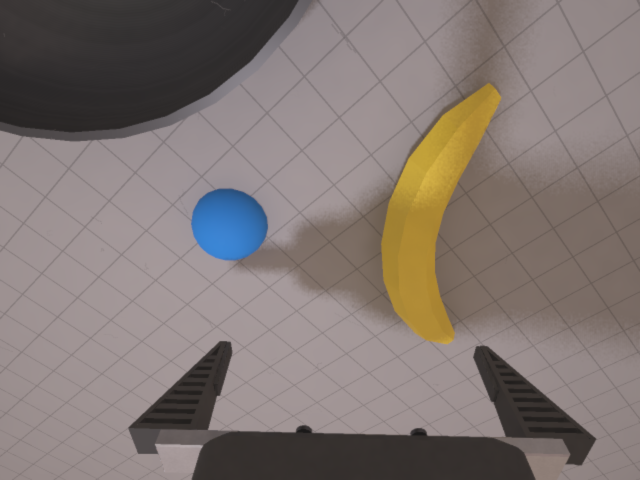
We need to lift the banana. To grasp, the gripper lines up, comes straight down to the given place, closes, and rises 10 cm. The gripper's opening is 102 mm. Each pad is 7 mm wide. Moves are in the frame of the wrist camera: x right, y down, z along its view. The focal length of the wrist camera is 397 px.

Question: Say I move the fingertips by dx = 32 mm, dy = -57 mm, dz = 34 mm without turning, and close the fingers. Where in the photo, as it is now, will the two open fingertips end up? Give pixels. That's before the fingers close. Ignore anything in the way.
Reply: [309, 217] and [511, 219]

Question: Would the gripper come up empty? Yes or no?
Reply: No

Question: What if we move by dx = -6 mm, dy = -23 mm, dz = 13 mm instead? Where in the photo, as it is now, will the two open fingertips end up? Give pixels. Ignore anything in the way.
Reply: [225, 288] and [449, 291]

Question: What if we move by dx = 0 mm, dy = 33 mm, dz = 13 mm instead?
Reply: [238, 411] and [463, 416]

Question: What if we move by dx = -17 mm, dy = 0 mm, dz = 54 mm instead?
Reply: [222, 320] and [405, 323]

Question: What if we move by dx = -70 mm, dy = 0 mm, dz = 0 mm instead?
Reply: [68, 346] and [308, 351]

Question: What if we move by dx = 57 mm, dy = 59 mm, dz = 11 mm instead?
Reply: [364, 470] and [593, 476]

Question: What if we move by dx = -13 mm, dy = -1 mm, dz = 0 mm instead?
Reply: [202, 344] and [444, 348]
